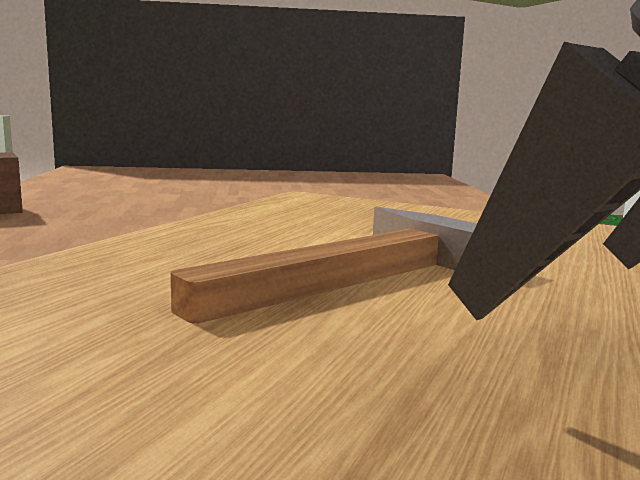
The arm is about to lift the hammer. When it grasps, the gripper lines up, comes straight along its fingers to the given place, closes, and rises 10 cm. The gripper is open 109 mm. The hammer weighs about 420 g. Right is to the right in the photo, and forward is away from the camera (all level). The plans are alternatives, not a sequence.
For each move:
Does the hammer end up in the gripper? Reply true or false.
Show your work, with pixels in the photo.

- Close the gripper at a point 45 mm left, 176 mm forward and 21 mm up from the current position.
Open fingertips: (330, 172) and (444, 164)
Their height above the table: 53 mm
Way in: clear.
Between the pads: nothing. They close 30 mm short of it.
Answer: false

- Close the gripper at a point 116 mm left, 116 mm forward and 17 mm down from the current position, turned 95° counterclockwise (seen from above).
Open fingertips: (223, 223) and (347, 258)
Their height above the table: 15 mm
Way in: a finger hits the hammer at (365, 250).
Answer: false

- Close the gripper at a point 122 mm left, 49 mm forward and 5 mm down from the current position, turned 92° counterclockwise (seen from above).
Open fingertips: (199, 227) and (337, 274)
Their height above the table: 27 mm
Way in: clear.
Between the pads: nothing. They close 4 mm short of it.
Answer: false
